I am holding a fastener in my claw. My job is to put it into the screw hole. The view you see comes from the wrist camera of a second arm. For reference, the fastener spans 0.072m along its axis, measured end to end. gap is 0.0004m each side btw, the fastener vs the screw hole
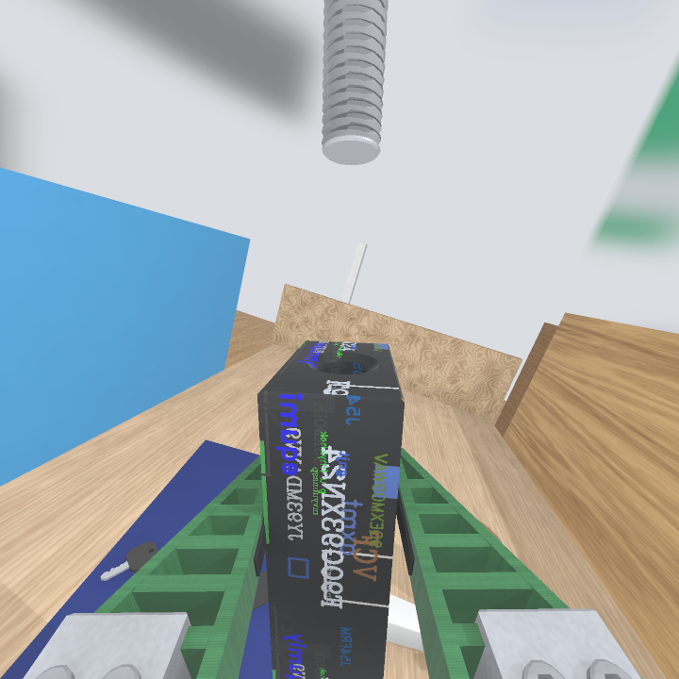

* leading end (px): (350,153)
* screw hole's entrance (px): (343,361)
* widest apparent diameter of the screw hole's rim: 54 px
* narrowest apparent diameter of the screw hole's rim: 17 px
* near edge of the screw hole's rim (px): (343,371)
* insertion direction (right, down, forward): [-0.02, 0.97, 0.24]
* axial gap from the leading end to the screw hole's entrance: 44.0 mm
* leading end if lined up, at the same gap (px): (347,154)
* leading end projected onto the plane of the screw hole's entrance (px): (345,362)

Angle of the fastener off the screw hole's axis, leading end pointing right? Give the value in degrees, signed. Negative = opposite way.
-1
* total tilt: 3 deg
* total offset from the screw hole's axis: 0.7 mm
